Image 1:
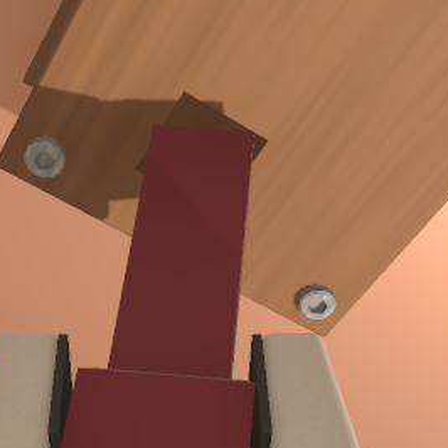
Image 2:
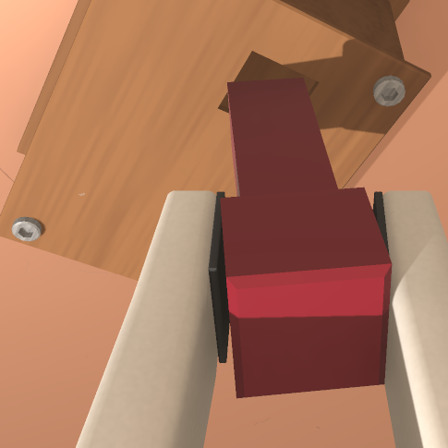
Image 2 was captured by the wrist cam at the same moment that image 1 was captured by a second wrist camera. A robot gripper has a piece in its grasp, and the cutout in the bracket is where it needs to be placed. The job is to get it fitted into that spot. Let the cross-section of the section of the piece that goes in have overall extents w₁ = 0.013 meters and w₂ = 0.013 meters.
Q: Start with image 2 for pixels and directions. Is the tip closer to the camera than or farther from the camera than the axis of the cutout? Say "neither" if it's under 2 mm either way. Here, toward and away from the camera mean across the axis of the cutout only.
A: neither
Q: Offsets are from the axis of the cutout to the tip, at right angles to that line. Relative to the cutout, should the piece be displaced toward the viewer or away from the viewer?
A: Toward the viewer
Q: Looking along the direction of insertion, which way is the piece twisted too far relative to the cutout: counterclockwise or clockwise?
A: counterclockwise
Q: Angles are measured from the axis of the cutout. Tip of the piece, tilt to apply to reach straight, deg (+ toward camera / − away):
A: 11°
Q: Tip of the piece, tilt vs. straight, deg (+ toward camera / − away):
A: -11°
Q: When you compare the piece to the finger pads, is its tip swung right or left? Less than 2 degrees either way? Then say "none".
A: Left
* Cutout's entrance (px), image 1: (200, 155)
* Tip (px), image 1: (202, 166)
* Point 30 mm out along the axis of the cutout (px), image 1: (194, 283)
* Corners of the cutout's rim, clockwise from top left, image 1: (184, 91), (268, 140), (215, 213), (134, 169)
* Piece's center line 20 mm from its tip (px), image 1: (187, 276)
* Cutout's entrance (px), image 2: (268, 95)
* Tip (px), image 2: (266, 114)
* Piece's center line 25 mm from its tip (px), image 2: (280, 185)
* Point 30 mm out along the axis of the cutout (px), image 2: (273, 210)
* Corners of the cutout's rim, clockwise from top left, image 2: (252, 50), (319, 82), (282, 136), (217, 108)
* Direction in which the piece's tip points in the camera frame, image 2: [-0.12, -0.58, 0.81]
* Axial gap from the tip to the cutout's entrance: 5 mm
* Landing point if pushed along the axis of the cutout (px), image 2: (266, 99)
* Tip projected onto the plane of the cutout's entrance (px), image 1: (203, 150)
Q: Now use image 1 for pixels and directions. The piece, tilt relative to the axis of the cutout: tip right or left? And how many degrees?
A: 4 degrees right
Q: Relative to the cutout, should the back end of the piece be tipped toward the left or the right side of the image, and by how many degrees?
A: Toward the right side, 4 degrees
